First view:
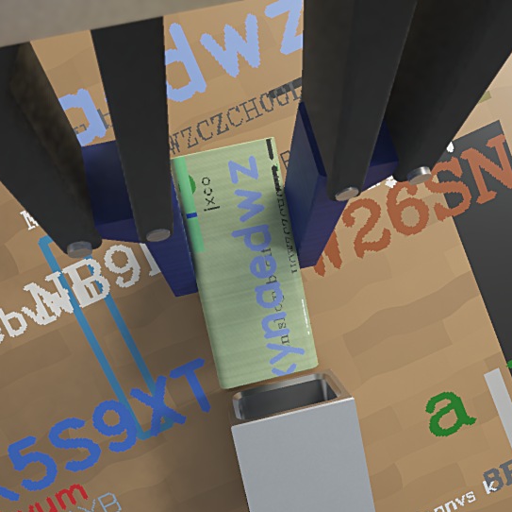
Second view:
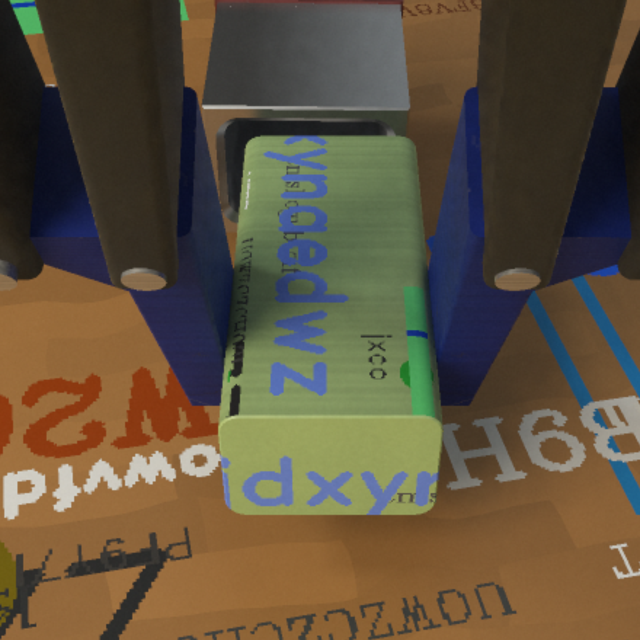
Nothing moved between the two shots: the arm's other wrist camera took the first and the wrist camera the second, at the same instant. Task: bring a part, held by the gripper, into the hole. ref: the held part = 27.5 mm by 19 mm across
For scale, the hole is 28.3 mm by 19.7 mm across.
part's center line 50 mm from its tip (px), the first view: (229, 193)
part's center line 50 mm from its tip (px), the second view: (330, 401)
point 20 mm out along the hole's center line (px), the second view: (304, 244)
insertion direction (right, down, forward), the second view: [0.00, -0.70, 0.71]
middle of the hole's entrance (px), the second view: (306, 174)
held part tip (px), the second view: (330, 185)
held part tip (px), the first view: (265, 367)
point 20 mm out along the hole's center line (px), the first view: (271, 331)
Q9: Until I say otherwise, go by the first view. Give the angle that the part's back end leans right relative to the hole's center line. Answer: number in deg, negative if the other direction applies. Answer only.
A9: 0
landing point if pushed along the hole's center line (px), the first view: (273, 405)
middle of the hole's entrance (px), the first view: (284, 395)
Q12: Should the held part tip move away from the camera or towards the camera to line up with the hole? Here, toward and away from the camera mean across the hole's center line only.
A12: away
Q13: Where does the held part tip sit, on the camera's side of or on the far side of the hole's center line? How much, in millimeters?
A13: camera's side, 6.0 mm
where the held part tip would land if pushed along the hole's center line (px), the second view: (330, 146)
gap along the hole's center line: 11.5 mm
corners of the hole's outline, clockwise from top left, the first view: (235, 394), (322, 373), (339, 395), (241, 419)
